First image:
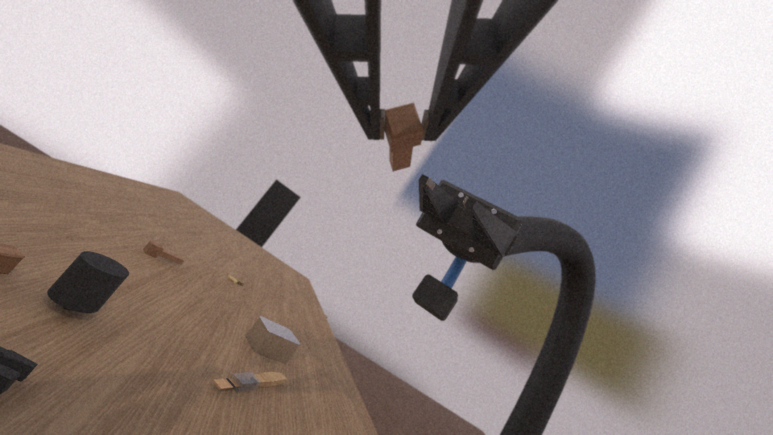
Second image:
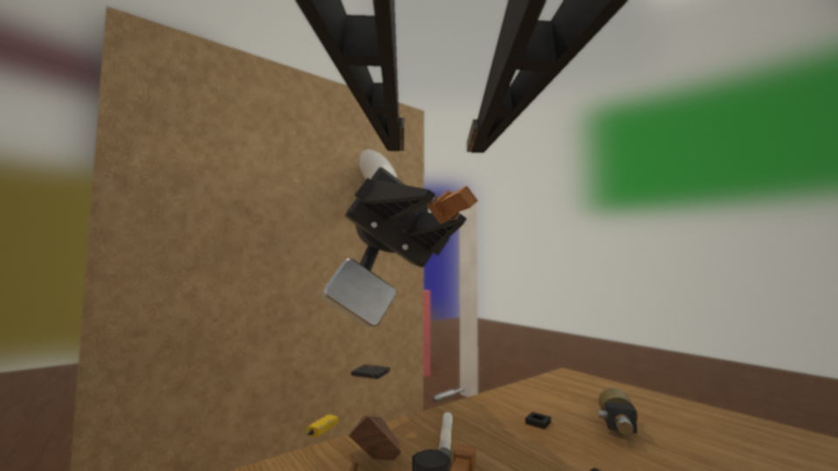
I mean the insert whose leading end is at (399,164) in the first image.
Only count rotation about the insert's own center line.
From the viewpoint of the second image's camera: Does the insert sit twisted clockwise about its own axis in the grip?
yes
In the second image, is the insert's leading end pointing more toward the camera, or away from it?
toward
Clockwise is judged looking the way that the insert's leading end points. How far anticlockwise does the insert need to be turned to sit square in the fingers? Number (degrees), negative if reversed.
-16
